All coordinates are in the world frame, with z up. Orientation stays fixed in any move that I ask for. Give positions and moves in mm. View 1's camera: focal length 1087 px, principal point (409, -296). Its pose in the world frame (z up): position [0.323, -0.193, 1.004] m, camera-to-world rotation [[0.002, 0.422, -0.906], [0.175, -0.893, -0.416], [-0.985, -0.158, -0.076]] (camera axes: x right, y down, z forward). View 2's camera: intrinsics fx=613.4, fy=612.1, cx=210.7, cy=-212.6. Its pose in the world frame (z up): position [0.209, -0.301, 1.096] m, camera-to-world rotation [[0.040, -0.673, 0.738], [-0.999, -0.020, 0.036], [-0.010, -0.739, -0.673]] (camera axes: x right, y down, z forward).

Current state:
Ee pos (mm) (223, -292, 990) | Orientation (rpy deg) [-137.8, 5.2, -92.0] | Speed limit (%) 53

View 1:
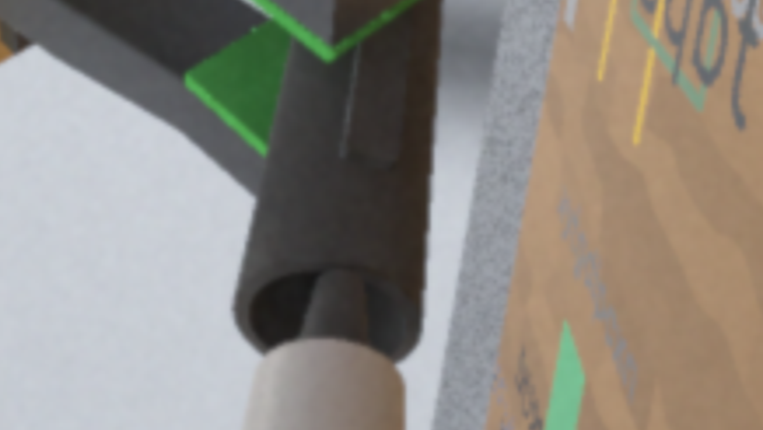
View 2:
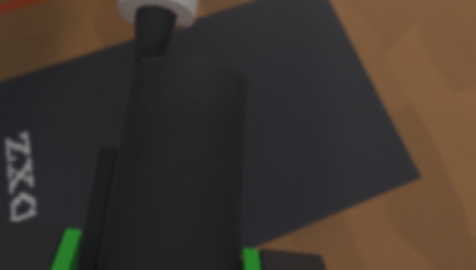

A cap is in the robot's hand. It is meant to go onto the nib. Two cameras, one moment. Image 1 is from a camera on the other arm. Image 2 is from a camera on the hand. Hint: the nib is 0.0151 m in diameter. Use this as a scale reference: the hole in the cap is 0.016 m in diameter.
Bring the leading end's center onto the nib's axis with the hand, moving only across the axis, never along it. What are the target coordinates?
(223, -285, 990)
